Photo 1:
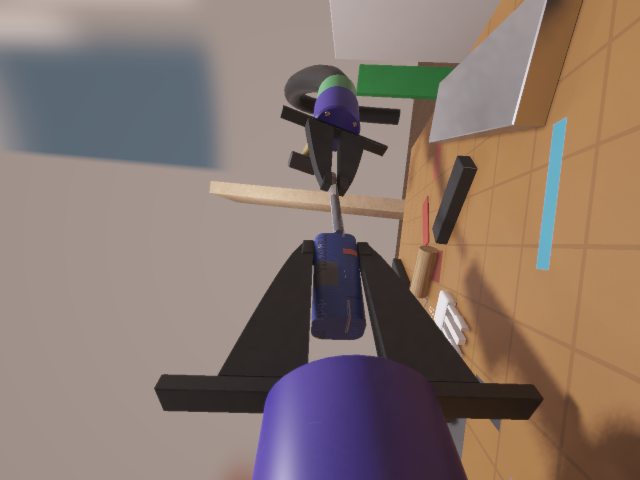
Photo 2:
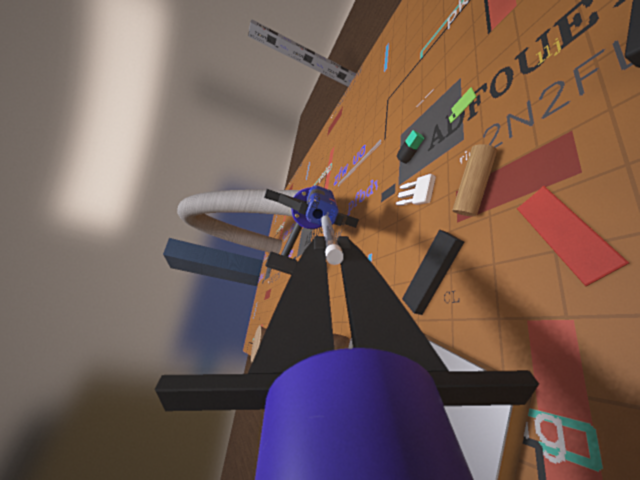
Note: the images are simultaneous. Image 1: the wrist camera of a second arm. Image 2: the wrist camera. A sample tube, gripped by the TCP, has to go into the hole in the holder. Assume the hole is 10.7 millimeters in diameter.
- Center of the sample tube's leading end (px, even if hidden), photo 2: (325, 219)
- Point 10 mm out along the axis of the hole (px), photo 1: (329, 233)

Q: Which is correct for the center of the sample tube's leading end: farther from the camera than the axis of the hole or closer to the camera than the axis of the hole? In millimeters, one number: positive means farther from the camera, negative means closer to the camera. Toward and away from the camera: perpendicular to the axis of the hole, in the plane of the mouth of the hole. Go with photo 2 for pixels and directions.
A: +3.0

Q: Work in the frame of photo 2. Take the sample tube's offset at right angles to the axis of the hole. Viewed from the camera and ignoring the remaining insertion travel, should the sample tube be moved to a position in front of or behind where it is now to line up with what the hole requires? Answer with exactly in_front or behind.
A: in_front
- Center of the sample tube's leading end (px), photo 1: (339, 233)

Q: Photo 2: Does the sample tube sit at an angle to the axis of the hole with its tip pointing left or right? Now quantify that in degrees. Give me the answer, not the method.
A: 1° left
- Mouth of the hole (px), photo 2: (318, 214)
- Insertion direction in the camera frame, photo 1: [-0.01, 0.69, -0.73]
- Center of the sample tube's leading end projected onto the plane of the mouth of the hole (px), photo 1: (339, 243)
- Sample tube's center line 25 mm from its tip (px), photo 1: (336, 215)
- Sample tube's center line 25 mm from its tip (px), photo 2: (327, 226)

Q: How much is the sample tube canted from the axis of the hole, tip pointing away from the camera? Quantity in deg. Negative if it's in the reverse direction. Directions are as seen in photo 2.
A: +6
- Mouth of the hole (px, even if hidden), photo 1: (329, 242)
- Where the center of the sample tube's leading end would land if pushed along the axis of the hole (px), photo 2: (325, 216)
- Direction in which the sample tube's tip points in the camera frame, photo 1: [0.02, 0.61, -0.79]
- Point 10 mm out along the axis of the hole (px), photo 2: (318, 217)
